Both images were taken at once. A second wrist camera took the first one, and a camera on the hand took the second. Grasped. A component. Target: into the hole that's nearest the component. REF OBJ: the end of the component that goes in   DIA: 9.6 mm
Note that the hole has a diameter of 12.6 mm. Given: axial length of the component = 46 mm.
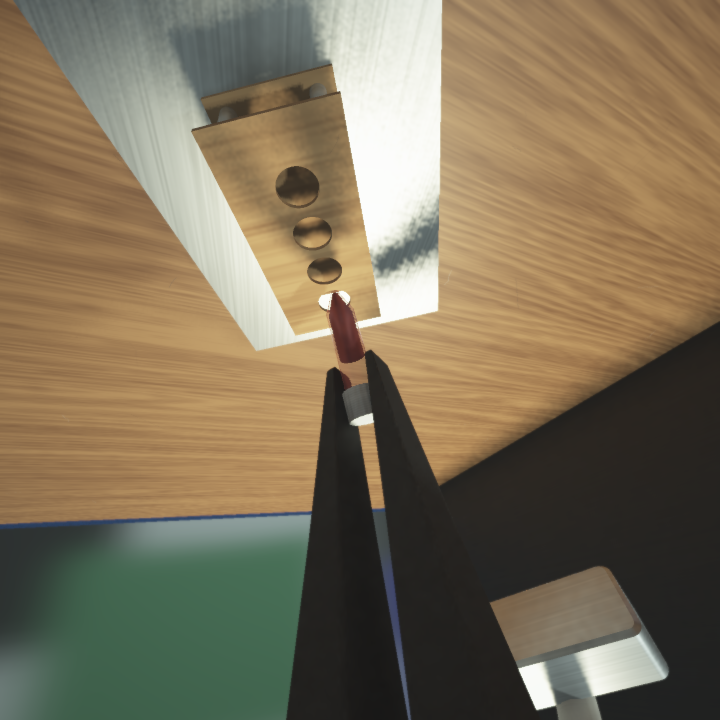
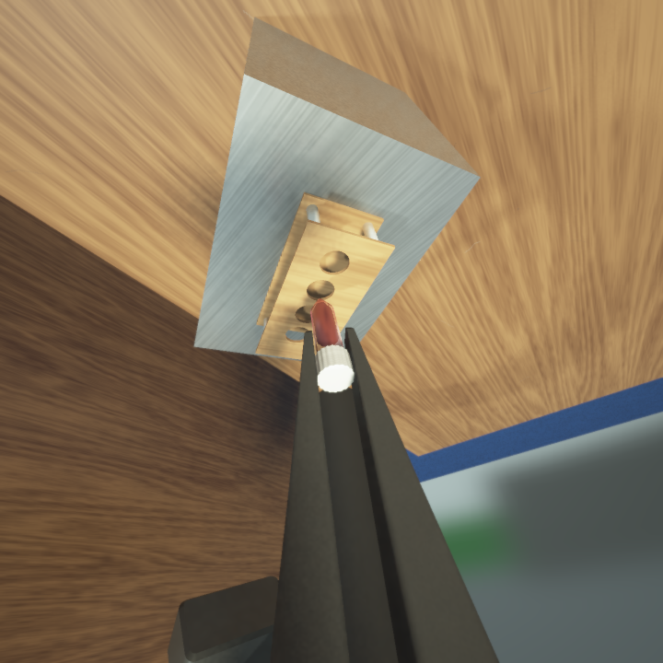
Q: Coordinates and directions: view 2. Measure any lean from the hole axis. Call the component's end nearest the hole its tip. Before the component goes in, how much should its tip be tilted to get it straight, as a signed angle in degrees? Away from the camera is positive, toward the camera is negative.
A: -13°
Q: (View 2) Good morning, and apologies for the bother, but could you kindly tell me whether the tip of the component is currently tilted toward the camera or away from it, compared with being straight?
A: Away
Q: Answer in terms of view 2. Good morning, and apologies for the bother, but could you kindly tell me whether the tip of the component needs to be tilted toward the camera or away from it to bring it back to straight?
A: Toward
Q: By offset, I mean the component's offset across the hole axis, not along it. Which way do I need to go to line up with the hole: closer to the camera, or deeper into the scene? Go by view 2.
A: Deeper into the scene.
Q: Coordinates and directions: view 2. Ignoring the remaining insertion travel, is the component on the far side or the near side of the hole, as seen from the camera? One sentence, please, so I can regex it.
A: It is on the near side.
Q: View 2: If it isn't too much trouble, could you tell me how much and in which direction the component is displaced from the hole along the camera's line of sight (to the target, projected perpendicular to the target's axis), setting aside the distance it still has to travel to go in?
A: 3 mm toward the camera
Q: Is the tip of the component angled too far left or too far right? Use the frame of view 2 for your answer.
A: Too far left
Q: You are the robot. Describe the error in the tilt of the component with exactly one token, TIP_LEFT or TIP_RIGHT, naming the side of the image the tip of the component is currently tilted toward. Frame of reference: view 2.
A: TIP_LEFT
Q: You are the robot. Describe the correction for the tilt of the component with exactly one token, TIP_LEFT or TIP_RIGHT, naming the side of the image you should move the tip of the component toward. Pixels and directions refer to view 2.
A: TIP_RIGHT
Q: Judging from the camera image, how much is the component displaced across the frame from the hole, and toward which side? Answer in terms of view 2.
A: 1 mm toward the left
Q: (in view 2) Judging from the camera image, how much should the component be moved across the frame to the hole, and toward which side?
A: 1 mm toward the right
